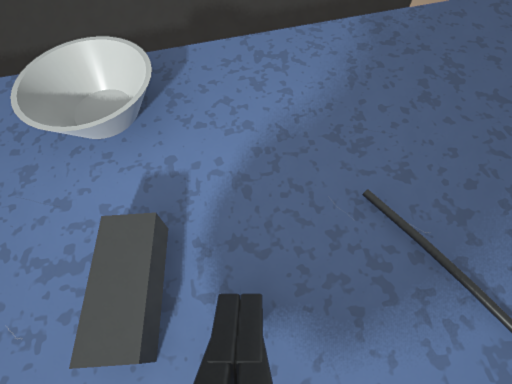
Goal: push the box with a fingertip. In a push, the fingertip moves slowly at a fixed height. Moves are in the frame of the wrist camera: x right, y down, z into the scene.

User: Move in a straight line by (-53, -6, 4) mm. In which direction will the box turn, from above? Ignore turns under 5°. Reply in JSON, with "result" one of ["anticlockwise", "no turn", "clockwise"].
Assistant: {"result": "clockwise"}
